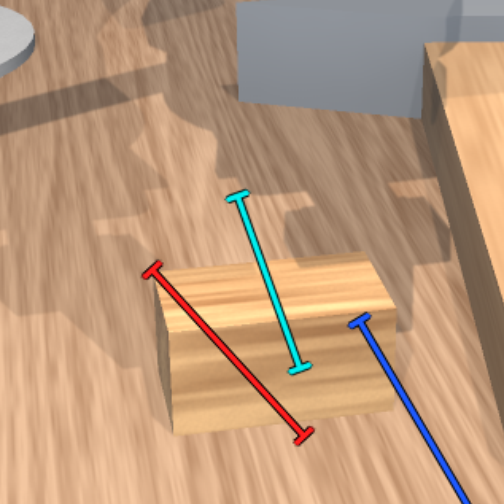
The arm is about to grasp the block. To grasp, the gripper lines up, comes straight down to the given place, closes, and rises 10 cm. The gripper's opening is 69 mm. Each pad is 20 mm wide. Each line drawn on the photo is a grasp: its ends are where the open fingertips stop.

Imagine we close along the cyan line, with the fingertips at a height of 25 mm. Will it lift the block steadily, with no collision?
No
